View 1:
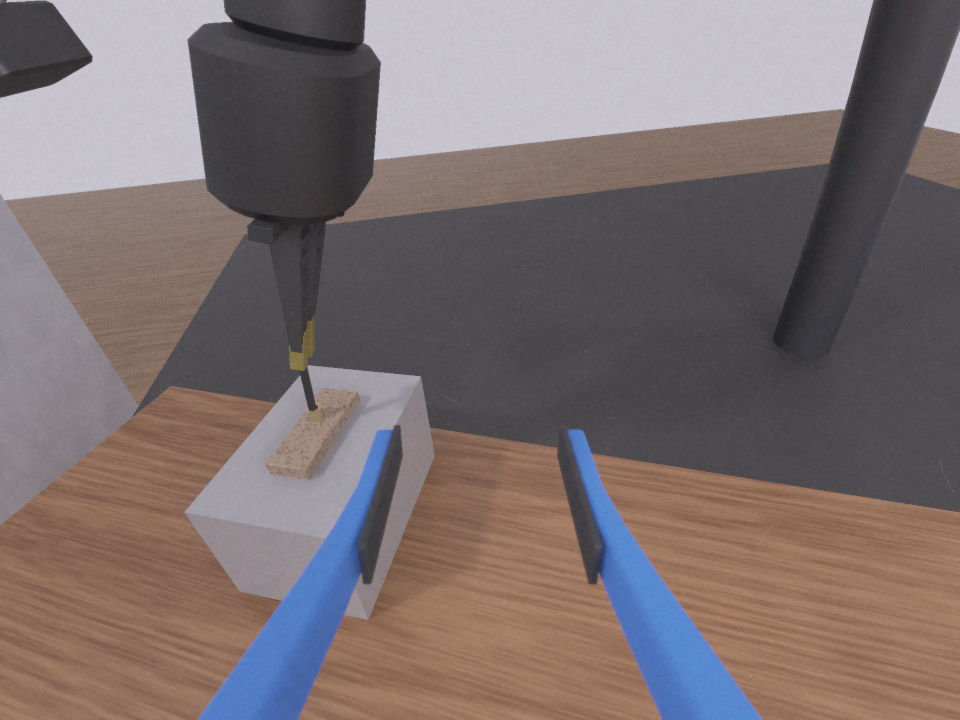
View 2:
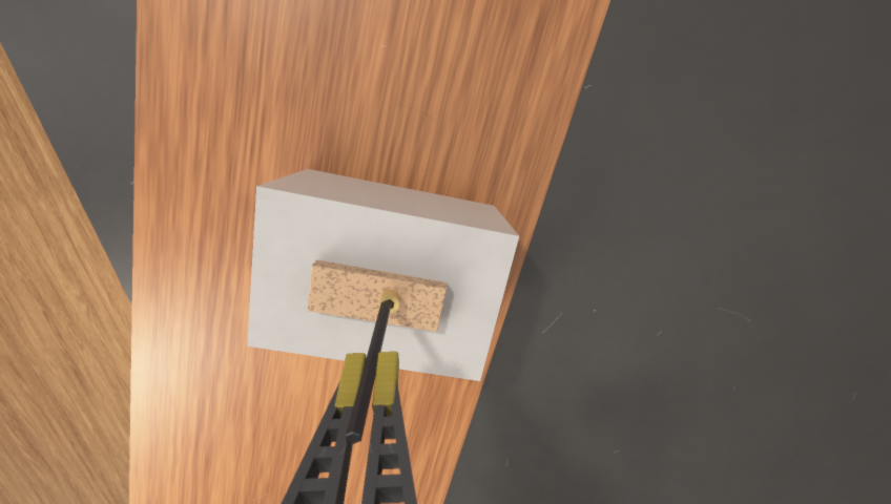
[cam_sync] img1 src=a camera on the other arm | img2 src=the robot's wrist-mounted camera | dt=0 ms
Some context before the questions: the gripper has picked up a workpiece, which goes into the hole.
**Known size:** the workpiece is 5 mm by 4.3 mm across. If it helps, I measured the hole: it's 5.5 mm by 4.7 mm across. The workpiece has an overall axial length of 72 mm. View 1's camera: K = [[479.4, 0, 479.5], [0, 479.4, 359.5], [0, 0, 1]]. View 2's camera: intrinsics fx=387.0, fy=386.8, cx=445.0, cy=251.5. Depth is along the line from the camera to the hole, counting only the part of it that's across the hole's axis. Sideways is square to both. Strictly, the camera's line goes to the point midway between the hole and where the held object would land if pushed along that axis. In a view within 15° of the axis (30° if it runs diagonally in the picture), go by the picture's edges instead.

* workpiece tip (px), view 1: (312, 408)
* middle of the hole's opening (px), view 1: (313, 407)
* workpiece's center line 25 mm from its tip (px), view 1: (304, 375)
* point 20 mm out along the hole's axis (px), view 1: (303, 380)
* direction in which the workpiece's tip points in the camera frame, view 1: [-0.05, 0.78, 0.62]
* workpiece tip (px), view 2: (386, 304)
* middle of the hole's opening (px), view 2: (388, 304)
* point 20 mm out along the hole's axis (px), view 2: (383, 325)
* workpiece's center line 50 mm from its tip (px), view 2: (366, 383)
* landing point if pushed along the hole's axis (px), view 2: (386, 304)
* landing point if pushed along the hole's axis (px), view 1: (312, 409)

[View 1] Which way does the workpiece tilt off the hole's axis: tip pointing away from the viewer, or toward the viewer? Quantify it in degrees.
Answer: away, 5 degrees

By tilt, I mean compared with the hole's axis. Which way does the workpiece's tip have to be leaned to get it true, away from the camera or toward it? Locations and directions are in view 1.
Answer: Toward

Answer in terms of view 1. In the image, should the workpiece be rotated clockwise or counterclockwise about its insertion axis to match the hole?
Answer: clockwise

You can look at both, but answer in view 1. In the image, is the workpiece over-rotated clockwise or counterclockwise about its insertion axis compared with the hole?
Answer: counterclockwise

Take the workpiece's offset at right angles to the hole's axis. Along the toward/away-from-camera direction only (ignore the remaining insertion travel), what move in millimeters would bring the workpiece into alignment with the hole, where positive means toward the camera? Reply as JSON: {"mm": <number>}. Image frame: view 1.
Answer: {"mm": -0.9}

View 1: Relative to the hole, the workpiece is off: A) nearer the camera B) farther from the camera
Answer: A

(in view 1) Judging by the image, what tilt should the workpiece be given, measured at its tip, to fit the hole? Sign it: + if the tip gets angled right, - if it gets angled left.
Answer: 5°

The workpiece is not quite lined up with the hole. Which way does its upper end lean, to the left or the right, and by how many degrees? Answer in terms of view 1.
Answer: To the right, 5°

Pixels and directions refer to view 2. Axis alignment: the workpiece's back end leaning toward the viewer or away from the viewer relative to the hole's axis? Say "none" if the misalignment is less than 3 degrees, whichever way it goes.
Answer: away

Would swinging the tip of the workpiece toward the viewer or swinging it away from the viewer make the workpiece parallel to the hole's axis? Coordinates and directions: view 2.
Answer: away
